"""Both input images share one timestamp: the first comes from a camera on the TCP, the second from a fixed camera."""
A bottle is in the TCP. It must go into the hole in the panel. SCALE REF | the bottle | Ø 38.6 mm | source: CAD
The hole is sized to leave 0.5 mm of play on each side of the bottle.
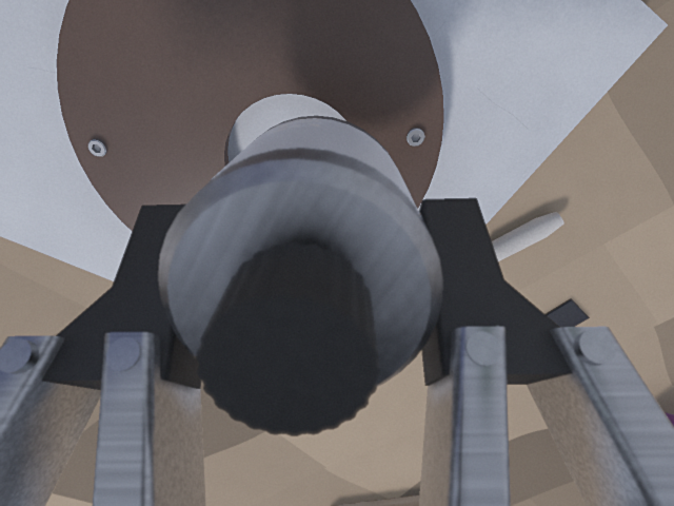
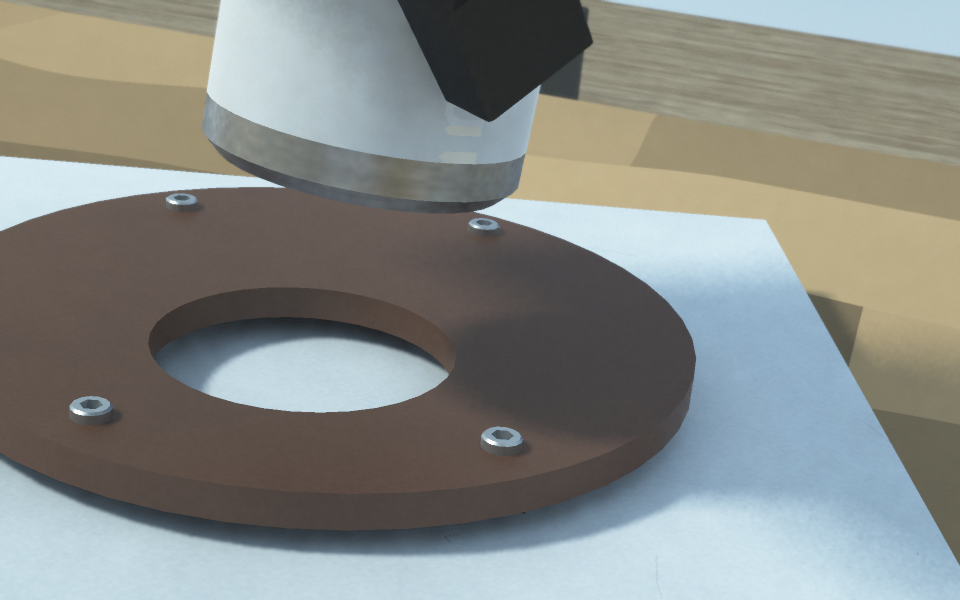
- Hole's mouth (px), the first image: [293, 166]
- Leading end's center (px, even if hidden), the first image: [318, 202]
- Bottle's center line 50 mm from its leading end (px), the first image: [293, 341]
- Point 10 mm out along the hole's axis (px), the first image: [290, 180]
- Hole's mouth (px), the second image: [303, 344]
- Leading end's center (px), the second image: [359, 168]
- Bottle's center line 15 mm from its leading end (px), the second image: [381, 46]
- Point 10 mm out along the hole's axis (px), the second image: [308, 273]
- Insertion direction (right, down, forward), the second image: [-0.10, 0.92, 0.37]
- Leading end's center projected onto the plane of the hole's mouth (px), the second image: [344, 368]
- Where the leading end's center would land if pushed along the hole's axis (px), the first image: [322, 161]
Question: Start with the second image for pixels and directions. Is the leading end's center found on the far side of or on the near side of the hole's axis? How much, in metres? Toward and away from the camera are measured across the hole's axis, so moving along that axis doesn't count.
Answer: Near side, 0.0065 m
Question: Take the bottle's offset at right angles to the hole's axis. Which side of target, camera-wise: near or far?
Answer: Near.
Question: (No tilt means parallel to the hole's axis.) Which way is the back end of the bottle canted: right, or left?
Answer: It's canted right.
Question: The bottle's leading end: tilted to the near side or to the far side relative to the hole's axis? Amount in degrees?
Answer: Near side, 4°
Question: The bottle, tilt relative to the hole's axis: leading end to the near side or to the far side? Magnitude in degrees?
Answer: Near side, 4°
